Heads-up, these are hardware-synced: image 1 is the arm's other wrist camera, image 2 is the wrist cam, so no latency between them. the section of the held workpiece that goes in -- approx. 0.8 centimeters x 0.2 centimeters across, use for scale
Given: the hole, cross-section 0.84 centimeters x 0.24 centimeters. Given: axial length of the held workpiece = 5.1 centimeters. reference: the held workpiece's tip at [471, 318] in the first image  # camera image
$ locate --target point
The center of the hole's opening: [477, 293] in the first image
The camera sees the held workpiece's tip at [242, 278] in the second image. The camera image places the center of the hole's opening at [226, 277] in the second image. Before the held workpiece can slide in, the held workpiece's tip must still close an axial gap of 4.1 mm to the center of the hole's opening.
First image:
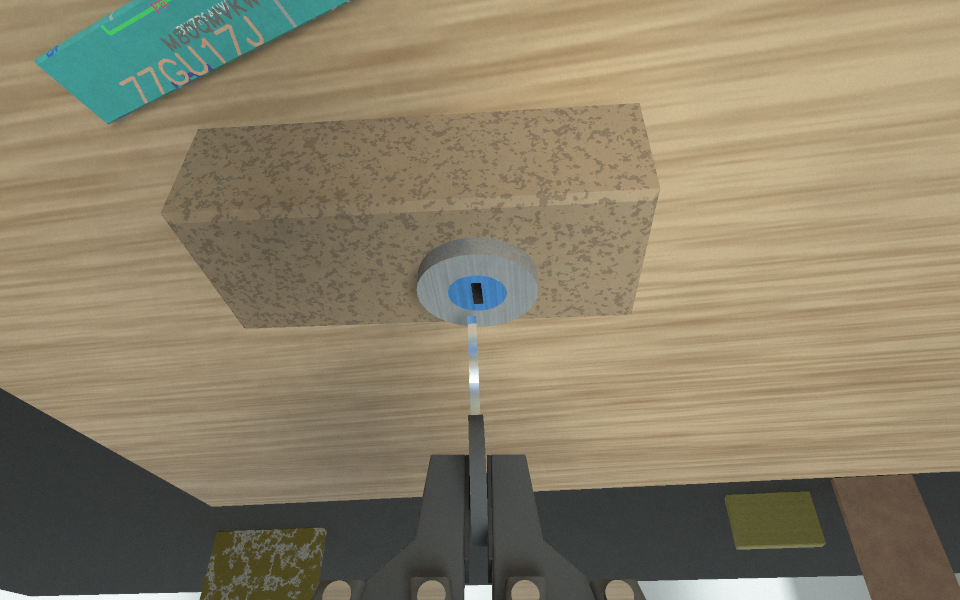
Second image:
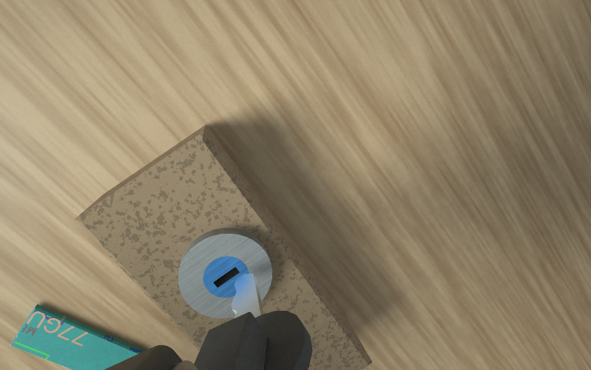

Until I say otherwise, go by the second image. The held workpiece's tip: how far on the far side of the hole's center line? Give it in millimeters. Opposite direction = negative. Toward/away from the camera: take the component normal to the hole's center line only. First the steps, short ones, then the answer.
The second image: tip at [242, 278], hole at [226, 277]
The first image: tip at [471, 318], hole at [477, 293]
Let g be the gap along the axis, d the offset away from the second image's camera, and s the offset to the right in the second image
s ≈ 4.8 mm
In the second image it looks 0.9 mm out along the axis: 0.46 g + 0.89 d - 0.04 s = 0.9
In the first image it looks 6.1 mm out along the axis: 0.8 g - 0.25 d + 0.54 s = 6.1
Solving: g = 4.1 mm, d = -0.9 mm
Answer: -0.9
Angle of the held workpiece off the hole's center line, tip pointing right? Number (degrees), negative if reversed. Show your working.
Tip at [242, 278]
10 mm back along its center line: [244, 294]
If it were straight, that would be at [245, 296]
The difference has a component of 0.5 px left
At about 3.7 px/mm, that's 0.5 / 3.7 = 0.1 mm
Its back end leans asin(0.1 / 10) = 1° that way, so its tip points right
Answer: 1
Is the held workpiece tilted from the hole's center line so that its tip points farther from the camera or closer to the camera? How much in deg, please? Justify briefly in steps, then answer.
Tip at [242, 278]
10 mm back along its center line: [244, 294]
If it were straight, that would be at [245, 296]
The difference has a component of 1.5 px closer to the camera
At about 3.27 px/mm, that's 1.5 / 3.27 = 0.5 mm
Its back end leans asin(0.5 / 10) = 3° that way, so its tip points farther from the camera
Answer: Farther, 3°
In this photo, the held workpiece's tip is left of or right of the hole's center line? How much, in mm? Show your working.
Tip at [242, 278], hole at [226, 277]
Gap along the axis ≈ 4.1 mm
Pushed straight in, it lands at [241, 272]
Its miss has a component of 15.7 px right
Scale that way ≈ 3.28 px/mm
Offset = 15.7 / 3.28 = 4.8 mm
Answer: Right, 4.8 mm
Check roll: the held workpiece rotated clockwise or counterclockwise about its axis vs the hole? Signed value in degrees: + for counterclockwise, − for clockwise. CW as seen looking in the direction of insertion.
-4
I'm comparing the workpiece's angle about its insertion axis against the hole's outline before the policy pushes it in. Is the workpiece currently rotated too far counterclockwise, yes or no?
No.
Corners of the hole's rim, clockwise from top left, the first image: [470, 283], [481, 282], [483, 303], [473, 304]
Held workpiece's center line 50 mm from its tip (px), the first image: [479, 537]
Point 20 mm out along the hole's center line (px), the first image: [476, 367]
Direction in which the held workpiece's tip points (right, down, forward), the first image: [-0.04, -0.81, 0.58]
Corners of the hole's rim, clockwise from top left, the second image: [212, 282], [235, 266], [239, 272], [217, 287]
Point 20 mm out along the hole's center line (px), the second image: [228, 314]
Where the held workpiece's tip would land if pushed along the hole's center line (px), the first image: [472, 305]
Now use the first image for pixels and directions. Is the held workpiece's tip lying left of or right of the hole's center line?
Left
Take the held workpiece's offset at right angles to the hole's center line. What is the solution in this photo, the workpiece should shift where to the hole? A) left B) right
B
